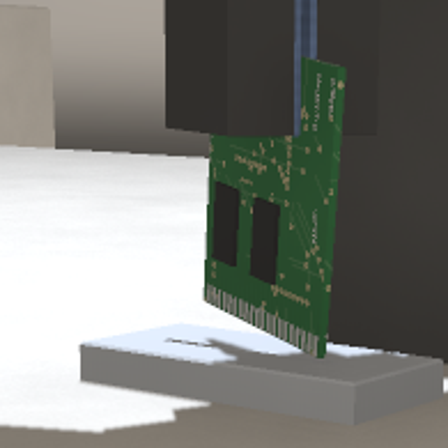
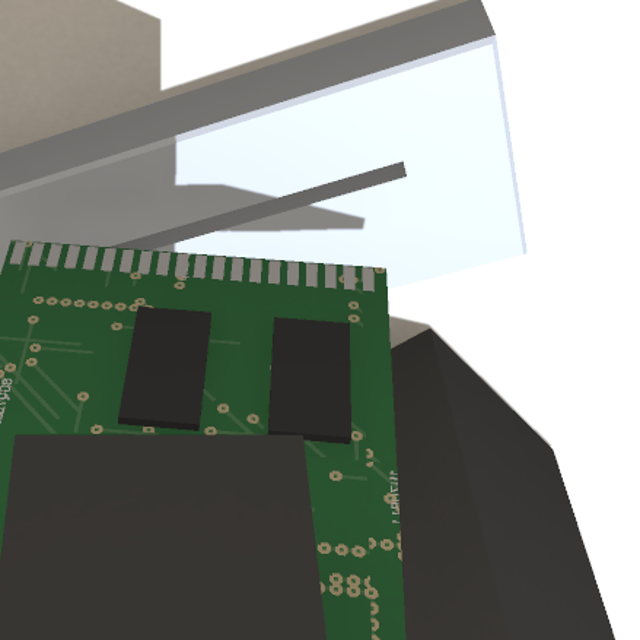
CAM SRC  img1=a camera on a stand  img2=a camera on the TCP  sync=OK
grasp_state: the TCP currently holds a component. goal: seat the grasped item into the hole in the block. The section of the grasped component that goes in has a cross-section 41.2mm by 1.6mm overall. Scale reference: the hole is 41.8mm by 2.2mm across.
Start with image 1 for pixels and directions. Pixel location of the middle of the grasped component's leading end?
x=261, y=328

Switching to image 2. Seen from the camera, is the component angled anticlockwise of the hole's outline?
No

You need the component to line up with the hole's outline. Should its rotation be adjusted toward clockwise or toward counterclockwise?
It should be adjusted toward counterclockwise.

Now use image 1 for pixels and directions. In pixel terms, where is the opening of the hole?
x=249, y=351

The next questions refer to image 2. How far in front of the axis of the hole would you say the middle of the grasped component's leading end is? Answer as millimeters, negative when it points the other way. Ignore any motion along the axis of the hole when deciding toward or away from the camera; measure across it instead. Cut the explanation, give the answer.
-0.7

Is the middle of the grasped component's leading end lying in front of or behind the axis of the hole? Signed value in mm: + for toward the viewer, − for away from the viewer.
-0.7

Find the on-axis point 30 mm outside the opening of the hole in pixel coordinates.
x=235, y=433

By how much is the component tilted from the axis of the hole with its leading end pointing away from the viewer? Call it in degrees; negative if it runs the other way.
+1.0

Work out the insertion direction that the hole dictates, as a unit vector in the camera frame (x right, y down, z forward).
[-0.01, -0.75, 0.67]

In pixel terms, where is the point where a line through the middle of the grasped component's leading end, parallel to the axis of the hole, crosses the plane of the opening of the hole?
x=194, y=229

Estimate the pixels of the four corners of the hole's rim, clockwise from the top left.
x=47, y=264, x=403, y=161, x=407, y=176, x=54, y=277

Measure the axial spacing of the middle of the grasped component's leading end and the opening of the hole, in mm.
4.8

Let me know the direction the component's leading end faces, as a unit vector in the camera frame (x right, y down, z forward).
[0.11, -0.74, 0.67]

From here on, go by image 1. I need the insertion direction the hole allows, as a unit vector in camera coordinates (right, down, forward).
[-0.03, 0.96, 0.27]

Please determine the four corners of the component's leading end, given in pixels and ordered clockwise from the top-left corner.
x=203, y=301, x=210, y=301, x=325, y=358, x=317, y=358

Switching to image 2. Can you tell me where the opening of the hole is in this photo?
x=220, y=222

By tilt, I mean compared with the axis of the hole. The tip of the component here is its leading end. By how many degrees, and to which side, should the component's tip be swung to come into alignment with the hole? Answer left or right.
6.9 degrees, left

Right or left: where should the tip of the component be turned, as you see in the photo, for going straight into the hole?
left

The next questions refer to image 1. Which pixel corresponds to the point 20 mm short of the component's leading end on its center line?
x=267, y=225

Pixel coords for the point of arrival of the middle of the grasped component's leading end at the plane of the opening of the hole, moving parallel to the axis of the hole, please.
x=261, y=353

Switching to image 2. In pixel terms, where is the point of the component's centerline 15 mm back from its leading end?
x=183, y=358

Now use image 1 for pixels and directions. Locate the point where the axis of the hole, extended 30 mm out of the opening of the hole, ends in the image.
x=248, y=193

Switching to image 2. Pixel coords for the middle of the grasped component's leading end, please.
x=196, y=258

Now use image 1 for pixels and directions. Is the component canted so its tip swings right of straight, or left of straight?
Left
